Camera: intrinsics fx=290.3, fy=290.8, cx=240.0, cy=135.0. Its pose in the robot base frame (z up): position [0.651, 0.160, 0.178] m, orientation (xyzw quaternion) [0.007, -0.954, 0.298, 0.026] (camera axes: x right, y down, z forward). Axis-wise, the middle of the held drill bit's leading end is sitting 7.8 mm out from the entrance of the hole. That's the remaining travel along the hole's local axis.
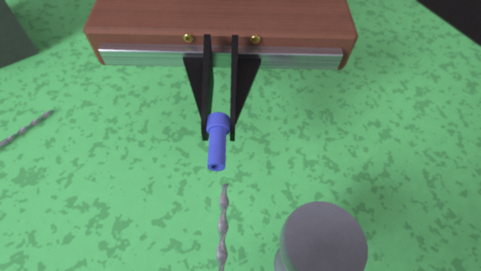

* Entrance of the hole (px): [216, 167]
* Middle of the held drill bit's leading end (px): [224, 185]
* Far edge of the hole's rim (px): [216, 169]
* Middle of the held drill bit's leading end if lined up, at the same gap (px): [215, 185]
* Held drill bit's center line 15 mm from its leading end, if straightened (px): [223, 225]

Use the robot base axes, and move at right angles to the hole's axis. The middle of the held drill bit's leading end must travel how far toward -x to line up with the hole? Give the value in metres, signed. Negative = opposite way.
-0.0036

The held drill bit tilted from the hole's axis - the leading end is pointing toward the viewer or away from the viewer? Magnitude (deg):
Away, 11°

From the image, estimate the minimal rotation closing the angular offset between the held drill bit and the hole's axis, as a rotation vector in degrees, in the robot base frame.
[-11, 0, 0]

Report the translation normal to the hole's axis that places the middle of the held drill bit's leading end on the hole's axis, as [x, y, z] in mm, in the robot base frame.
[3.6, 0.0, -0.4]
